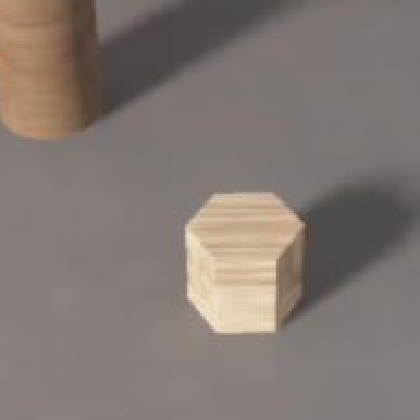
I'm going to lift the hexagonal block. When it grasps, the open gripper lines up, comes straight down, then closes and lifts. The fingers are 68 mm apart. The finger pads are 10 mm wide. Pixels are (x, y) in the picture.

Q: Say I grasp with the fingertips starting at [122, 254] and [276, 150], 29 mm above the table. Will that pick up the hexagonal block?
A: No.
